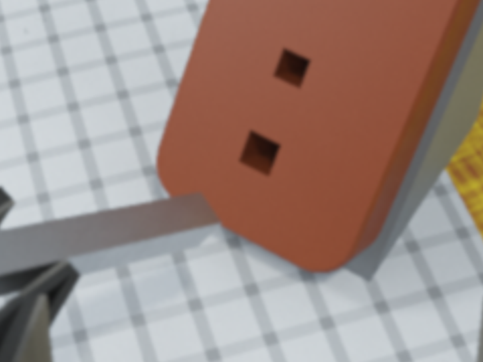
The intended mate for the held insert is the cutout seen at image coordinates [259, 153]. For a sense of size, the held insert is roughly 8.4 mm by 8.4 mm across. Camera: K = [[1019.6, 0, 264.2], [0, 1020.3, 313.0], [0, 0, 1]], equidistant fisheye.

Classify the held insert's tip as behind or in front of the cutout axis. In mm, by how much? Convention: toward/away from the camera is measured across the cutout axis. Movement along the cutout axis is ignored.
In front, 8.2 mm
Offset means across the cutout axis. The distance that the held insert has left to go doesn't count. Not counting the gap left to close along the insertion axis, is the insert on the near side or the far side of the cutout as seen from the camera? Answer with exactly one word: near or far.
near
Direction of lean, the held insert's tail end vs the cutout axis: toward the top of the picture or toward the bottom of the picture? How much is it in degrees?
Up, 8 degrees
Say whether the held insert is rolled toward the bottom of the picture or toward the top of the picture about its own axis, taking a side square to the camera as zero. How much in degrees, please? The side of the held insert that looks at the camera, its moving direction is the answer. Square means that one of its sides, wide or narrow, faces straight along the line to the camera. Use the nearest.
Up, 28 degrees
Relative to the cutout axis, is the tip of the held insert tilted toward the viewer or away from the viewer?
Toward
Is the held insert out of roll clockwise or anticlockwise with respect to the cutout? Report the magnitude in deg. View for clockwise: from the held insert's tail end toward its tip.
Clockwise, 24 degrees
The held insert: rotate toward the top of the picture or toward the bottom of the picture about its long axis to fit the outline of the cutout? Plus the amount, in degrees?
Up, 24 degrees
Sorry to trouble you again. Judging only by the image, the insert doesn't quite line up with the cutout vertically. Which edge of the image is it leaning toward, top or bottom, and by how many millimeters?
Bottom, 8.8 mm
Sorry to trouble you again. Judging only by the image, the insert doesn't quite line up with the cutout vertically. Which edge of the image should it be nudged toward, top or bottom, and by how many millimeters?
Top, 8.8 mm
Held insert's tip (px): [199, 219]
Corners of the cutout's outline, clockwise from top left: [250, 129], [281, 144], [268, 176], [238, 161]
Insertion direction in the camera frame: [0.41, -0.30, 0.86]
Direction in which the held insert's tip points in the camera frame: [0.56, -0.20, 0.80]
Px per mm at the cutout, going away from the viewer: 3.4
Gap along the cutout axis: 55.8 mm
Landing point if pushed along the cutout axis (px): [298, 173]
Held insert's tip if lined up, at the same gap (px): [153, 194]
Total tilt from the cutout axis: 11 degrees
